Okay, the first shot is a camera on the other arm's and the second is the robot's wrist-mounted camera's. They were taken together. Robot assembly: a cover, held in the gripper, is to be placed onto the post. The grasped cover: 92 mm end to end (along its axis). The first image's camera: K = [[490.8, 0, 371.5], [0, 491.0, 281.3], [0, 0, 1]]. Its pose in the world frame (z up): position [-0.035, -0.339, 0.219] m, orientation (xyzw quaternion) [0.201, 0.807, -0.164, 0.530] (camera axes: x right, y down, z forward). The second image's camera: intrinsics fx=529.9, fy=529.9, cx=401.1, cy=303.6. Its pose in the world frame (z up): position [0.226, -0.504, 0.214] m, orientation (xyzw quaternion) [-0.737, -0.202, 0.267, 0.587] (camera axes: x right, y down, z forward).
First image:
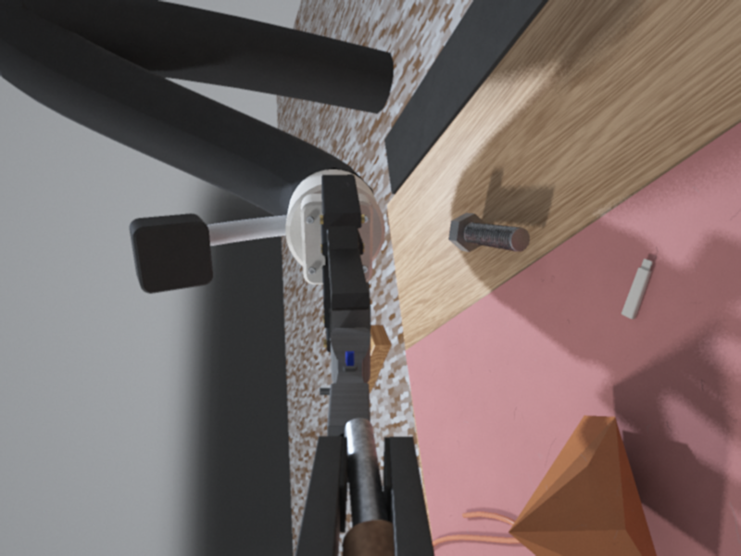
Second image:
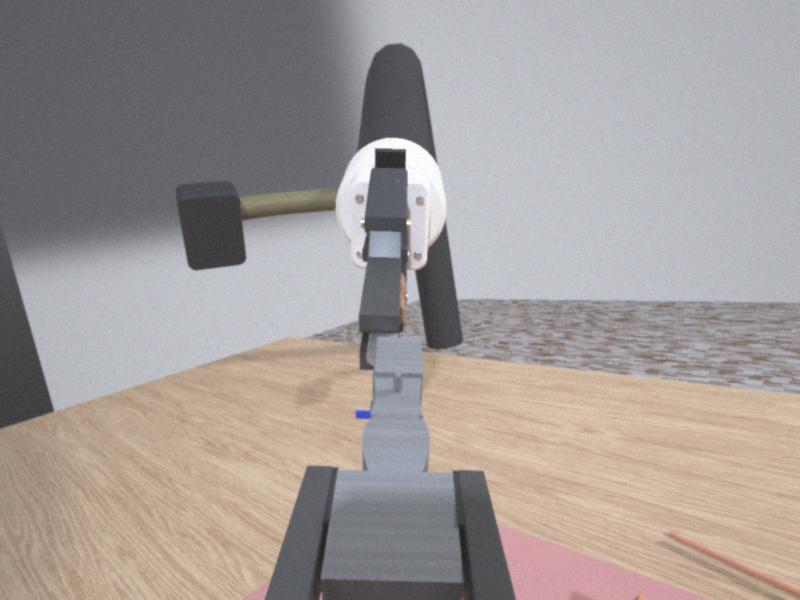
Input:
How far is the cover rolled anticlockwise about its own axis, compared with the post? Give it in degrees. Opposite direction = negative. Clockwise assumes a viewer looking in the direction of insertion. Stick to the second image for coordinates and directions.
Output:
0
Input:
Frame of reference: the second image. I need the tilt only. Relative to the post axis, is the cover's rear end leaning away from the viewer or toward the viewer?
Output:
away
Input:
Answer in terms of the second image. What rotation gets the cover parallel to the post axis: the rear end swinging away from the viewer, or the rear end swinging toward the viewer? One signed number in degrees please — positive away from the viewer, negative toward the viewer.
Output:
-4
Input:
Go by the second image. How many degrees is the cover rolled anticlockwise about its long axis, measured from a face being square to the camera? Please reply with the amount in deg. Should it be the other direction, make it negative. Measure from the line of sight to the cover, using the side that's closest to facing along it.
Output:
0
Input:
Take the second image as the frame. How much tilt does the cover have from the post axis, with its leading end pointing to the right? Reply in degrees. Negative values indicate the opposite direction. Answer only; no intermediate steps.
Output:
0
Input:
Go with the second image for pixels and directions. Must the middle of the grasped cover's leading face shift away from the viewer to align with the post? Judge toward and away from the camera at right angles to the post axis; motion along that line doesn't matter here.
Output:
yes
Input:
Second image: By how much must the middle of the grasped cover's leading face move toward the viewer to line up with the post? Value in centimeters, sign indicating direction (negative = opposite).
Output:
-0.30
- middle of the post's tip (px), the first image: (358, 433)
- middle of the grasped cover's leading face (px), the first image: (349, 447)
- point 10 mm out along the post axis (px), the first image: (356, 411)
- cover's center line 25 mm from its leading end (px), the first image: (350, 396)
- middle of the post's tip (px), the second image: (381, 357)
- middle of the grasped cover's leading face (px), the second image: (398, 352)
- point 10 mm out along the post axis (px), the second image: (380, 371)
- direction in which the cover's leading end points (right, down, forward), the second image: [0.01, -0.47, 0.88]
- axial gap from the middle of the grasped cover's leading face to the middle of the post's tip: 0.13 cm
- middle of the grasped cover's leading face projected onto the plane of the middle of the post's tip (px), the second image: (398, 350)
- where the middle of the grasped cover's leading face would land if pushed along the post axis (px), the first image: (349, 450)
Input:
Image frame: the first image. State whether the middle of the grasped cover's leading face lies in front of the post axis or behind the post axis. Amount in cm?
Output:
behind, 0.57 cm
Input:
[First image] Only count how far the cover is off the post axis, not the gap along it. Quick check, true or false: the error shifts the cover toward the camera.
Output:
False
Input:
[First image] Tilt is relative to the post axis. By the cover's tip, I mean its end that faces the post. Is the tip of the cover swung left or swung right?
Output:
It's swung left.
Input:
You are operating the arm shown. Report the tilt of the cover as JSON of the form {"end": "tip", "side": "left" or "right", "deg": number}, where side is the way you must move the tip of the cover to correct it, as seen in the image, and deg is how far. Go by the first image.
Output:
{"end": "tip", "side": "right", "deg": 4}
